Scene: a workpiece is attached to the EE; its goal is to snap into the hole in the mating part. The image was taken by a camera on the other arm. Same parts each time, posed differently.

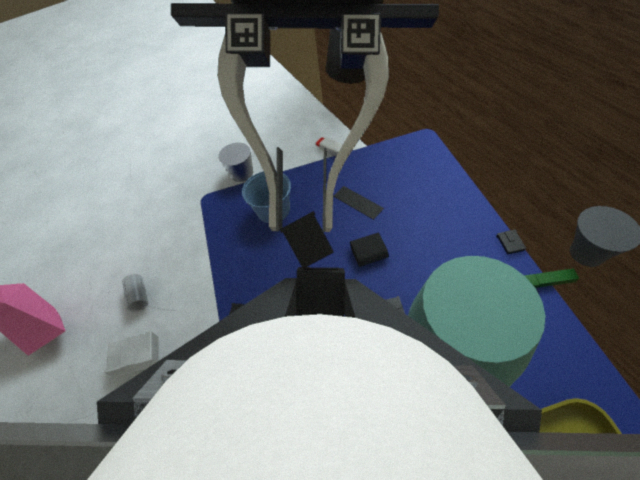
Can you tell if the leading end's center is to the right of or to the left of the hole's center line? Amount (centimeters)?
0.12 cm left
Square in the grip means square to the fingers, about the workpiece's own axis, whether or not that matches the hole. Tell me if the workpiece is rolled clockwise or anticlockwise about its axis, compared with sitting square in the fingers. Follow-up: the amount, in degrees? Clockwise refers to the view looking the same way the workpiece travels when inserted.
0 degrees
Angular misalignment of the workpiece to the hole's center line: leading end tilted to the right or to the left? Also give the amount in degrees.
29 degrees right
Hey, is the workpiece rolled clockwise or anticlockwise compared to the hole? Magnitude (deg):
1 degree clockwise
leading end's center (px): (318, 260)
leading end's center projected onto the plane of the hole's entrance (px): (318, 270)
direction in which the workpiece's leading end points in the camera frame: [0.48, 0.88, 0.08]

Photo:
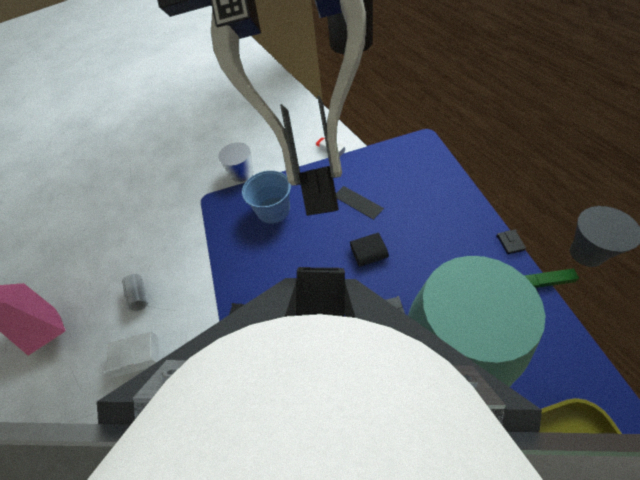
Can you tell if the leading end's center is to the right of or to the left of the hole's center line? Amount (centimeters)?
0.04 cm right
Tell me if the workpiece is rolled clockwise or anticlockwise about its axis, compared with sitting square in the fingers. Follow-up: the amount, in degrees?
25 degrees clockwise
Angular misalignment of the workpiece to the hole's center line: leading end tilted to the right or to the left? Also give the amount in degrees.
12 degrees right
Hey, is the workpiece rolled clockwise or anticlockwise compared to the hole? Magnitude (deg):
32 degrees clockwise
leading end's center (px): (322, 213)
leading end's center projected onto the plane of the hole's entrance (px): (321, 267)
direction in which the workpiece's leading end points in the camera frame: [0.18, 0.98, 0.11]

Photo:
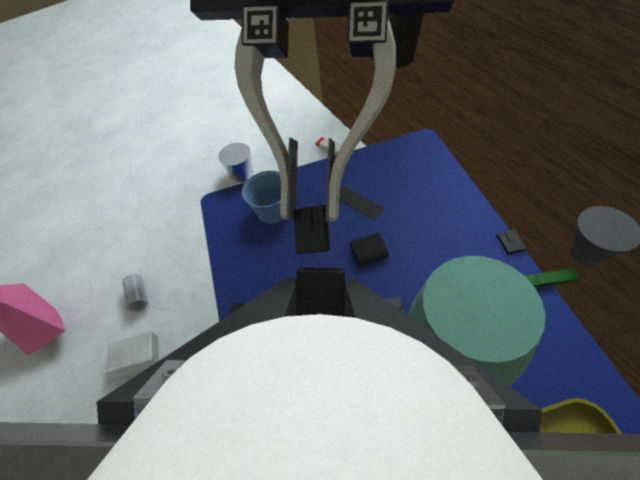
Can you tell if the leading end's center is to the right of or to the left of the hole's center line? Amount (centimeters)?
0.40 cm left
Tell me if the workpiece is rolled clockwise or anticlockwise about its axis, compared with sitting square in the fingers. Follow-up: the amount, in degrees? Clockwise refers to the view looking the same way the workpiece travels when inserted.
22 degrees clockwise
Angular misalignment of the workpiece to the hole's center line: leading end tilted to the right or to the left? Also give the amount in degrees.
5 degrees right
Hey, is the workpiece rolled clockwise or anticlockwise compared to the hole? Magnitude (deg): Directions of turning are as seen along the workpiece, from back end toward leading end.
30 degrees clockwise
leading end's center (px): (312, 252)
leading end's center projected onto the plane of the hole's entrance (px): (312, 270)
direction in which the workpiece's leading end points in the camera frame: [0.07, 0.99, -0.08]

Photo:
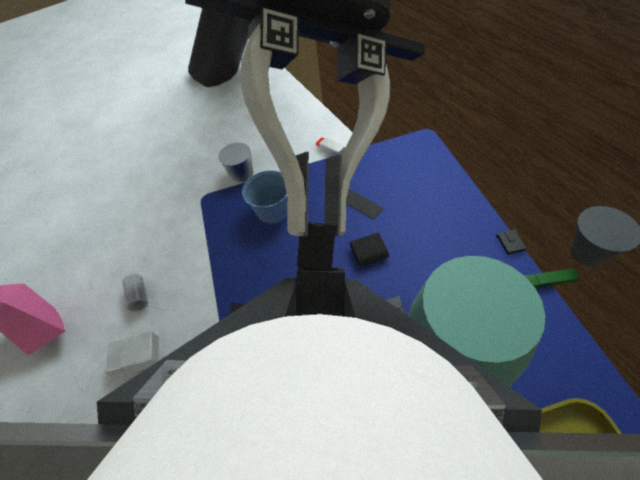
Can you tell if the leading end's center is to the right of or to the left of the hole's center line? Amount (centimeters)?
0.32 cm left
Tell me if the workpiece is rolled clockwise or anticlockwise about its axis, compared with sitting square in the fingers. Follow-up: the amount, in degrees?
31 degrees clockwise
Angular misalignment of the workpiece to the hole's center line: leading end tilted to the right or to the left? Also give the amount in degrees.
4 degrees left
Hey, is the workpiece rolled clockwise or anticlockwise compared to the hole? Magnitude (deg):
4 degrees clockwise
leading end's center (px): (314, 267)
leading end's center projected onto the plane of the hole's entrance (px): (314, 269)
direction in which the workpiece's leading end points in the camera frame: [-0.09, 0.98, 0.20]

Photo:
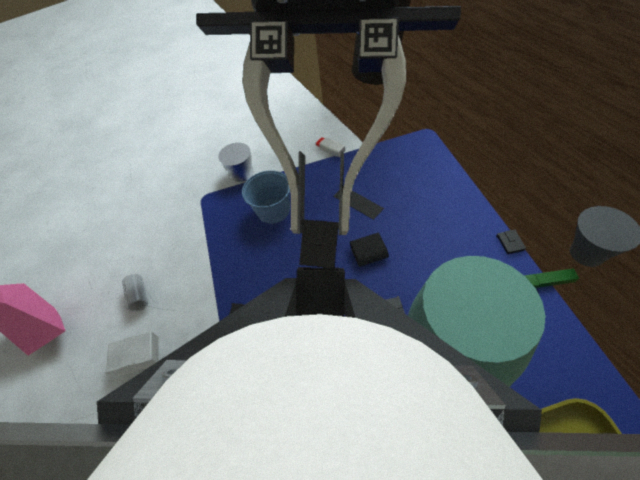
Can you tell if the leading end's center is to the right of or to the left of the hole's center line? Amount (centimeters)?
0.19 cm left
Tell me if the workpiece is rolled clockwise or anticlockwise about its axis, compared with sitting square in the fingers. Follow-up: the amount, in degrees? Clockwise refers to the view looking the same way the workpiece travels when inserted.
0 degrees
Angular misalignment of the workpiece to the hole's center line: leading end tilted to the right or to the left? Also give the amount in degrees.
4 degrees left
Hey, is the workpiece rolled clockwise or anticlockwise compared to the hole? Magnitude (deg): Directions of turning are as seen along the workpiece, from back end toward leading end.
5 degrees clockwise
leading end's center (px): (317, 266)
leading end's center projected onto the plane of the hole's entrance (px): (316, 271)
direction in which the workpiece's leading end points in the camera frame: [-0.09, 0.99, -0.08]
